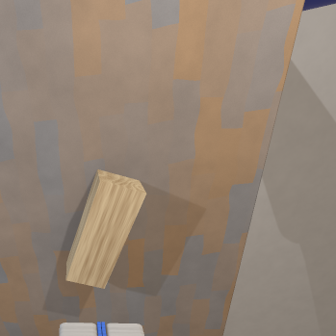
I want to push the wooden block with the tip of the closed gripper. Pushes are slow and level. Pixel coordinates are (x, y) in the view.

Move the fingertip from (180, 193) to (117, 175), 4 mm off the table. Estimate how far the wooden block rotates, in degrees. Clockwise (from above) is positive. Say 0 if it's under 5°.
-25
